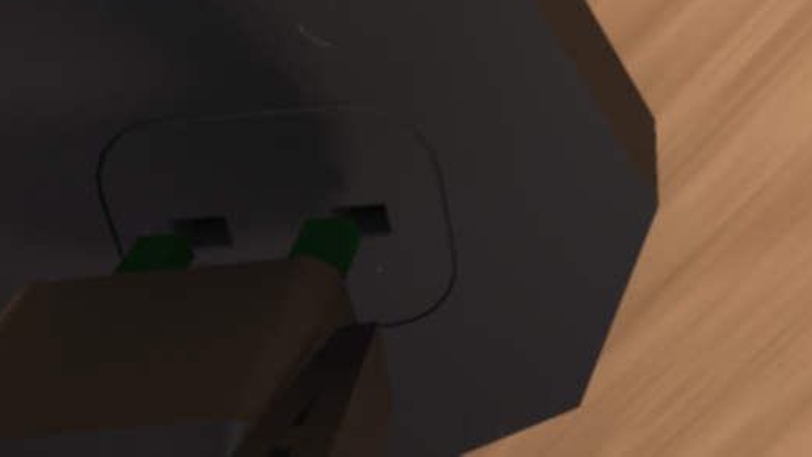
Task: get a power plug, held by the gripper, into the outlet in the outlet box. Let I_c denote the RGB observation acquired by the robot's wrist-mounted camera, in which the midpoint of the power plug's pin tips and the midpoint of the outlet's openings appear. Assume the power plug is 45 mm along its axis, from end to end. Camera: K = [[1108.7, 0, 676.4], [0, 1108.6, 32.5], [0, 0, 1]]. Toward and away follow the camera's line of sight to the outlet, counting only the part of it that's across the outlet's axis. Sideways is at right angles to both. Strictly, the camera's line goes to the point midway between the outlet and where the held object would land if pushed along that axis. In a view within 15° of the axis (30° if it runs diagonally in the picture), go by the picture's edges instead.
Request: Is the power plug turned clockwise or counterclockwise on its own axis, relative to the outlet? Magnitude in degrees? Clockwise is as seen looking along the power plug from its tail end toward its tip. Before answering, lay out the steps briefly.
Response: Across its tip, its midline runs from (145, 246) to (358, 225)
Matched to the outlet, that would run from (143, 242) to (359, 230)
So it's rolled about 3° counterclockwise
Answer: Counterclockwise, 3°

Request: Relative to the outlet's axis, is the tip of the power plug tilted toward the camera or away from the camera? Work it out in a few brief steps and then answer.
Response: Tip at (251, 236)
30 mm back along its center line: (153, 411)
If it were straight, that would be at (162, 406)
The difference has a component of 8.2 px away from the camera
At about 7.14 px/mm, that's 8.2 / 7.14 = 1.1 mm
Its tail end leans asin(1.1 / 30) = 2° that way, so its tip points toward the camera
Answer: Toward

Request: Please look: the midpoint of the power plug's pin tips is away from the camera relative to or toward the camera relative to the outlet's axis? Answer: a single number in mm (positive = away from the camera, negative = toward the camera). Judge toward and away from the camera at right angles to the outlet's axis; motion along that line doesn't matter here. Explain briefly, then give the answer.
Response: Tip at (251, 236), outlet at (281, 227)
Gap along the axis ≈ 8.6 mm
Pushed straight in, it lands at (270, 198)
Its miss has a component of 23.0 px toward the camera
Scale that way ≈ 5.99 px/mm
Offset = 23.0 / 5.99 = 3.8 mm
Answer: -3.8

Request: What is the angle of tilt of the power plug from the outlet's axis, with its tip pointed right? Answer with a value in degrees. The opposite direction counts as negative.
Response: 1

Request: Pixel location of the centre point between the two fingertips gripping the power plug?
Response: (153, 390)

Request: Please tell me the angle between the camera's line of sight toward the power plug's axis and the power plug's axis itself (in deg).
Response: 42°

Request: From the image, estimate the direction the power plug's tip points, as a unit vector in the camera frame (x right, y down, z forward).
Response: [0.00, -0.45, 0.89]

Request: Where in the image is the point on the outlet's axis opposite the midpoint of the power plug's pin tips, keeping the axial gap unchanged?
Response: (262, 266)
